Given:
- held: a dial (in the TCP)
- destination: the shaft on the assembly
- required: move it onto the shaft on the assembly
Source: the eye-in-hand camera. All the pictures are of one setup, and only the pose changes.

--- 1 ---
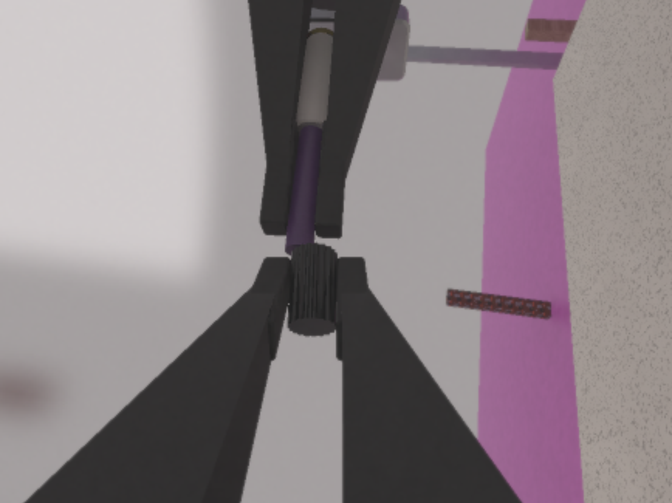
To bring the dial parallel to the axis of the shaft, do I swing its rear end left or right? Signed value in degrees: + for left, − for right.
3

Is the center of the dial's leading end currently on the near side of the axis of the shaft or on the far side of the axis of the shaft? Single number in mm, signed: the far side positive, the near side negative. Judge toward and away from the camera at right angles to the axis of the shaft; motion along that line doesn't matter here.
-1.1

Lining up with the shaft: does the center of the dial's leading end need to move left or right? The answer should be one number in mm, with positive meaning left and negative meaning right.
4.9

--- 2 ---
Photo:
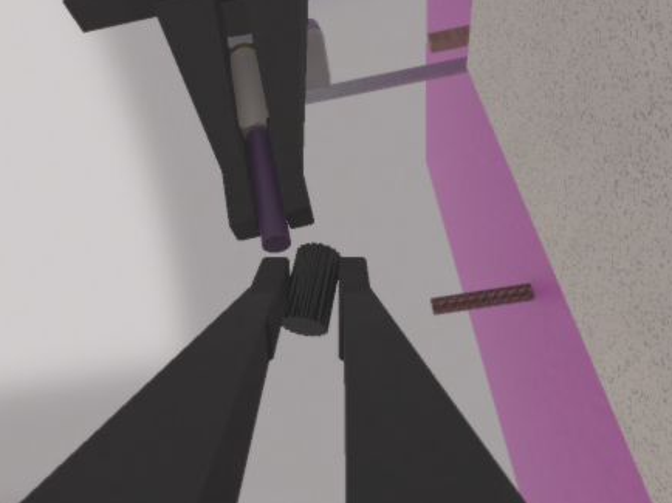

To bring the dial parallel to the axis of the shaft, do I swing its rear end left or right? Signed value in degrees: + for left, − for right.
-22

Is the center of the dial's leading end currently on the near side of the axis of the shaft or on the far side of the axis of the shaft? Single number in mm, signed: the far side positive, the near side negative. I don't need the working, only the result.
3.3

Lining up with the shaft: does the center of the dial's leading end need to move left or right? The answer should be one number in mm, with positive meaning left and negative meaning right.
12.1

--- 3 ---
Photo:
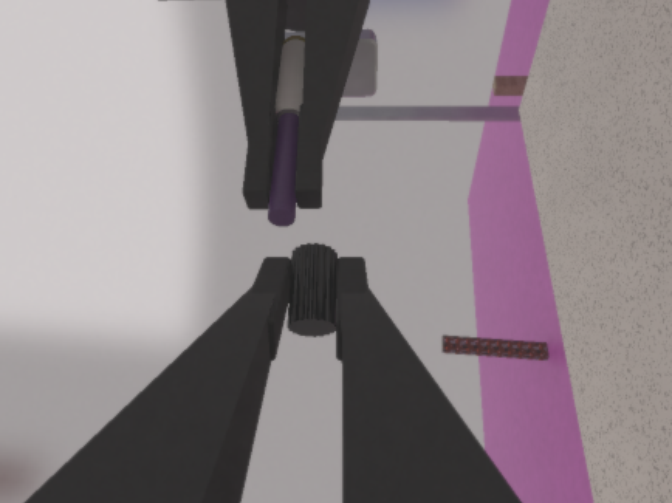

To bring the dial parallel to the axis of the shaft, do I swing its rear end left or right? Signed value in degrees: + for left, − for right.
1

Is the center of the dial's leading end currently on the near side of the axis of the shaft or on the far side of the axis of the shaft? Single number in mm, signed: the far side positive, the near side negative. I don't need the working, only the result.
-1.2

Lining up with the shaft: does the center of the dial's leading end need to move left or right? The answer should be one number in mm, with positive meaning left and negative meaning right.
11.1

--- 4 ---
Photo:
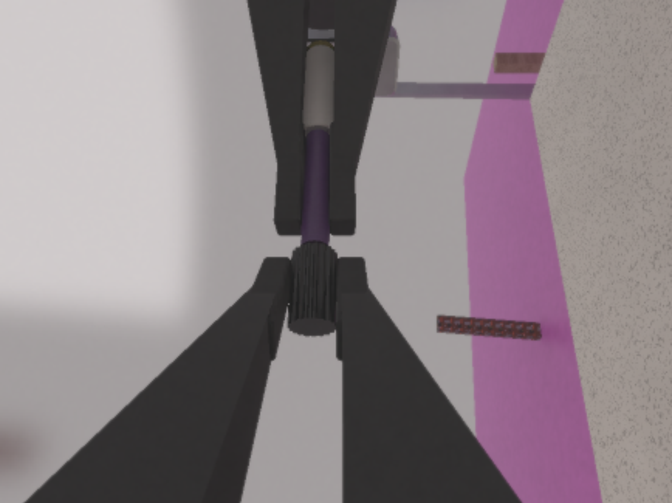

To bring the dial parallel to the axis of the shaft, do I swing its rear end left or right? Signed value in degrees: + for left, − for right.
0

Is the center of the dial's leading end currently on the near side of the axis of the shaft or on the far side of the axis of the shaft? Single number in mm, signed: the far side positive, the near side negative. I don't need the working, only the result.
0.0

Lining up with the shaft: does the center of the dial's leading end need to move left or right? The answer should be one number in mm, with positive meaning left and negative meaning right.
0.0

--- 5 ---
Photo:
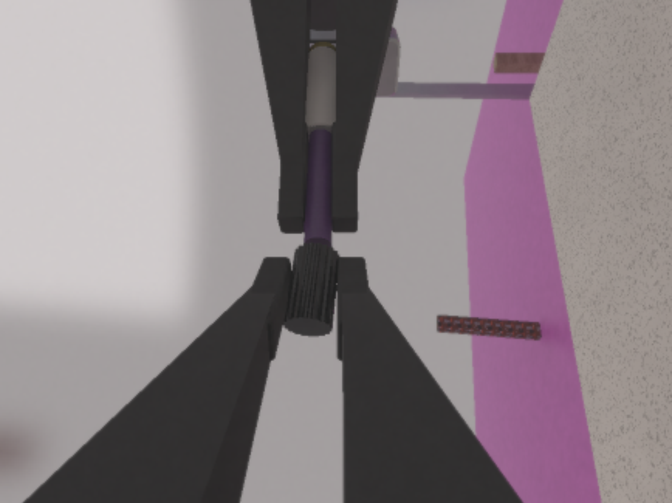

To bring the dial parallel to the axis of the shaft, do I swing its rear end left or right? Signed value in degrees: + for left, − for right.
-5

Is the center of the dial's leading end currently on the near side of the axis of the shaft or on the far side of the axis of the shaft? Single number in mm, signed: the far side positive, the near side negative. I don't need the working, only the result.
-2.1

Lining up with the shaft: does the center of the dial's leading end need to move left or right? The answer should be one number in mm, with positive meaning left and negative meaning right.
-0.1

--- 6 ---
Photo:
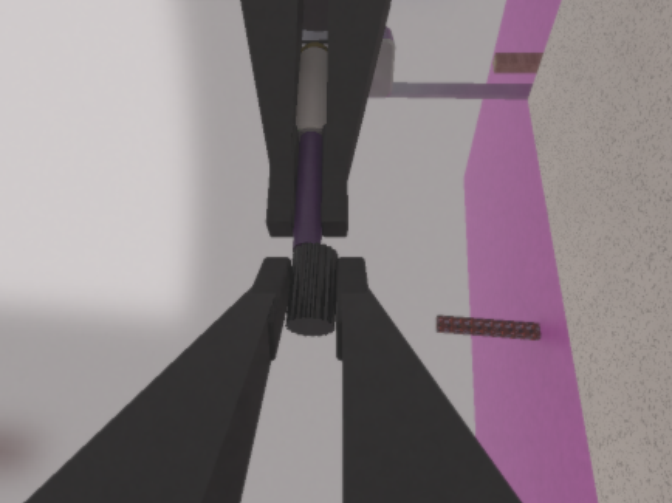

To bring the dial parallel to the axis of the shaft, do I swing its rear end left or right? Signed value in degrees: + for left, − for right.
-2

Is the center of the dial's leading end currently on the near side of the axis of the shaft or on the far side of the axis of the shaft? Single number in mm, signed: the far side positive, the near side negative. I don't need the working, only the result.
-0.6

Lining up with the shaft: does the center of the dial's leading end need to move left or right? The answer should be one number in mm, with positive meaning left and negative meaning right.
2.7

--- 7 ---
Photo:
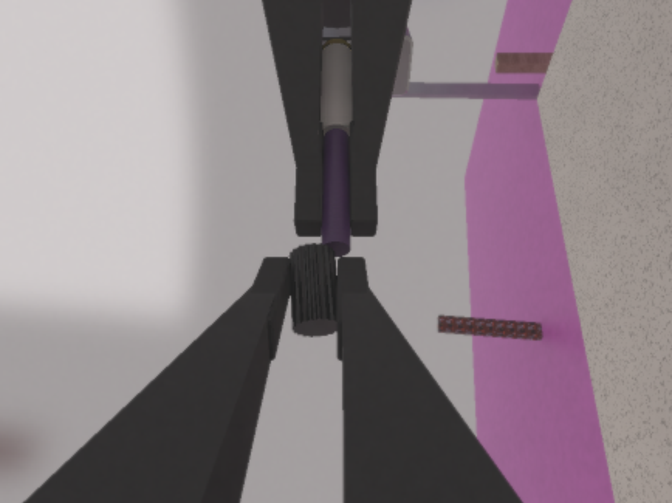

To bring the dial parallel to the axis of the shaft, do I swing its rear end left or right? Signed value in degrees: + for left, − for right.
5

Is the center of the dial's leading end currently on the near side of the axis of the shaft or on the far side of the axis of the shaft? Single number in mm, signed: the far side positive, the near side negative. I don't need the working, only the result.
2.1

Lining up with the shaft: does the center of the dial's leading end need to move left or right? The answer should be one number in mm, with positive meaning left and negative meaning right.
-7.2

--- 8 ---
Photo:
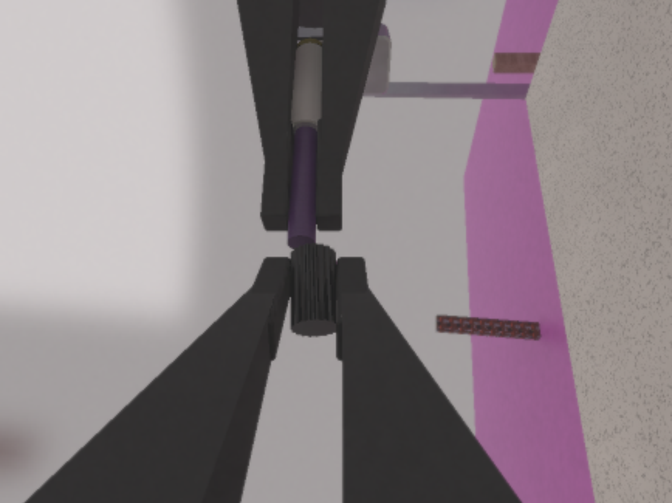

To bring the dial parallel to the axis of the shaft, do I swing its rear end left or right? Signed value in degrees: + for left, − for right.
3

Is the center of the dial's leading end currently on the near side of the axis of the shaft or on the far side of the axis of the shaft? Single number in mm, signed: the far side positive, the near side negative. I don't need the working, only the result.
-0.7

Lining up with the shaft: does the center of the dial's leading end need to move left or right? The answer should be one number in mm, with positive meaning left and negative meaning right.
3.8
